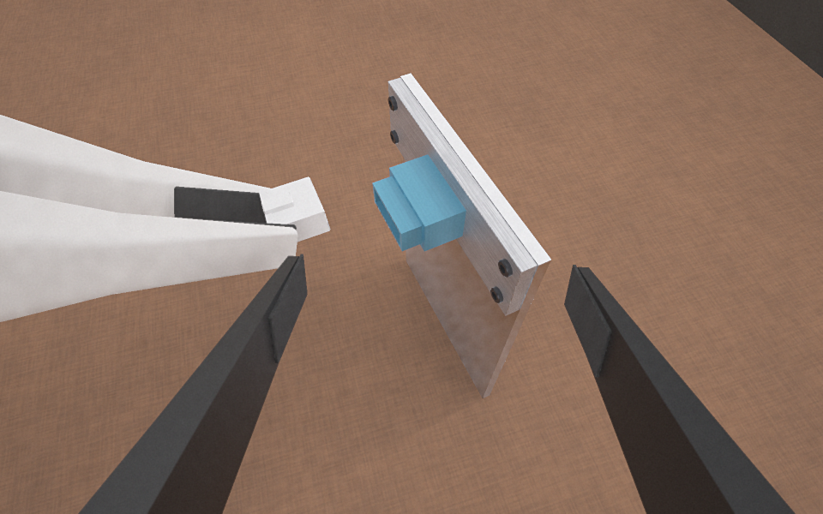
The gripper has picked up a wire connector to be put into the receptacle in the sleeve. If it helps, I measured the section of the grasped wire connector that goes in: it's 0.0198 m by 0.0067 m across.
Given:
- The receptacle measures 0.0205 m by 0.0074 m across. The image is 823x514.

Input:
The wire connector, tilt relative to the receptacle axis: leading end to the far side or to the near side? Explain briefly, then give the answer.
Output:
If it were straight, the wire connector would be seen about 85° from end-on
It's seen about 88° from end-on
Its tail end leans 88 - 85 = 3° to the far side, so its leading end points to the near side
So: Near side

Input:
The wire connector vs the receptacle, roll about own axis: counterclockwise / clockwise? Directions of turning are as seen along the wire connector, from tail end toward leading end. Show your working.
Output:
Across its leading end, its midline runs from (316, 192) to (322, 211)
Matched to the receptacle, that would run from (317, 195) to (321, 209)
So it's rolled about 17° counterclockwise
So: Counterclockwise

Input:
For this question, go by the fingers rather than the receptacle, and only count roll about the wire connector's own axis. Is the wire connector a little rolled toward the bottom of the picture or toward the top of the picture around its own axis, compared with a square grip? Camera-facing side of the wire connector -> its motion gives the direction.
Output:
Down

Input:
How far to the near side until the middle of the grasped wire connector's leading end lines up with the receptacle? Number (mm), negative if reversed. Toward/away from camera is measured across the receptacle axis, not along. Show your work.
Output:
Leading end at (319, 202), receptacle at (387, 216)
Gap along the axis ≈ 20.0 mm
Pushed straight in, it lands at (383, 179)
Its miss has a component of 9.5 px to the near side
Scale that way ≈ 0.7 px/mm
Offset = 9.5 / 0.7 = 13.6 mm
So: -13.6

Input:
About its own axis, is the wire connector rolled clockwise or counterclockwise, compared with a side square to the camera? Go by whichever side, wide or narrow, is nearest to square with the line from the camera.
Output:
Clockwise

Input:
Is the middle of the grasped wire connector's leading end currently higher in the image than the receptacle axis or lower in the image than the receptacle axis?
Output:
Higher

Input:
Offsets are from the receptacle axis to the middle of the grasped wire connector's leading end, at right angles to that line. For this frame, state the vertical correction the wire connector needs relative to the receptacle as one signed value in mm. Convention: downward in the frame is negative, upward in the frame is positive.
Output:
-11.1 mm

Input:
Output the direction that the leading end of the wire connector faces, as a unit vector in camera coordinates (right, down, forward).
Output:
[0.92, -0.34, 0.18]
